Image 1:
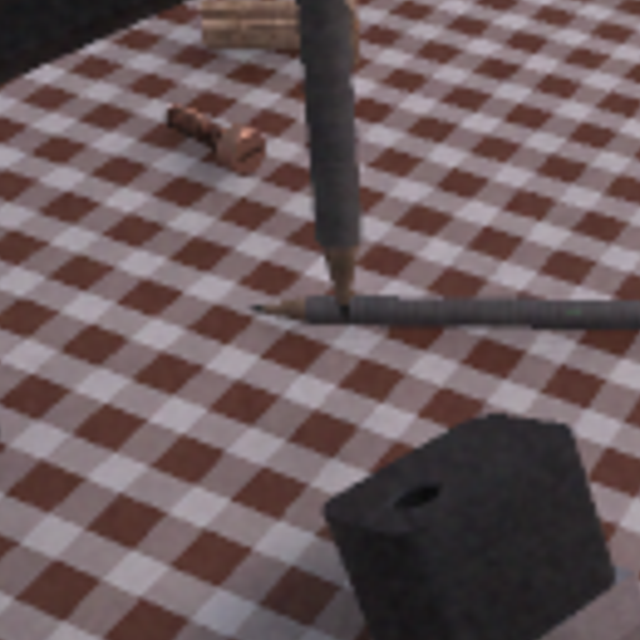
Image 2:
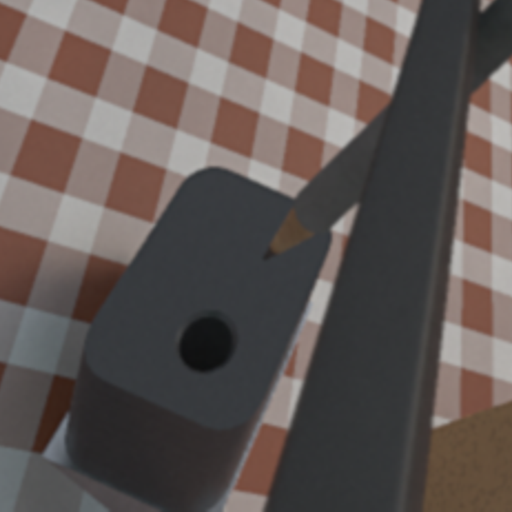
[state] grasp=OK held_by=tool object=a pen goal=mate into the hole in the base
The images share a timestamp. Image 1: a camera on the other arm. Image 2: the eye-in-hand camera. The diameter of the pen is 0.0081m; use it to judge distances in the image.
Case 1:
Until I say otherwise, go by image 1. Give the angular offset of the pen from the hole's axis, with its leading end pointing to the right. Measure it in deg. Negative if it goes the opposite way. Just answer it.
-14

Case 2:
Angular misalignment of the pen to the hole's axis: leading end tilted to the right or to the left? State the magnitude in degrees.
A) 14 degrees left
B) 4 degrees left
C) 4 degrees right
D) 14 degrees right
A

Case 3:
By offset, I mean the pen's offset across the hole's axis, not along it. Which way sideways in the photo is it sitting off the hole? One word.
left

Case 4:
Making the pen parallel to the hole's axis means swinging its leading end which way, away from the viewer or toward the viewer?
Toward

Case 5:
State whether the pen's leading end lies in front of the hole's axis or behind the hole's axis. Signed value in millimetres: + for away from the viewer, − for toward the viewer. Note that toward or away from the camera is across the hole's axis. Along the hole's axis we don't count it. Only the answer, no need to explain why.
-8

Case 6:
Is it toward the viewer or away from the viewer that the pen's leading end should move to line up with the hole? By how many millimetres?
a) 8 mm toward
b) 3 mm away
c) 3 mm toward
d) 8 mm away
d
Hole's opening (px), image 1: [415, 495]
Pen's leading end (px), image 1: [345, 321]
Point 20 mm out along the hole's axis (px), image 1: [382, 403]
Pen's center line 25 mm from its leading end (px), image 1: [335, 189]
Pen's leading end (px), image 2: [264, 258]
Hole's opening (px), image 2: [206, 341]
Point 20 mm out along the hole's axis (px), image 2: [225, 282]
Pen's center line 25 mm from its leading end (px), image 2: [345, 180]
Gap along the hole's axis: 39 mm
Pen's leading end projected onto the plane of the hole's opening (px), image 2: [223, 378]
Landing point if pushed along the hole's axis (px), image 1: [414, 511]
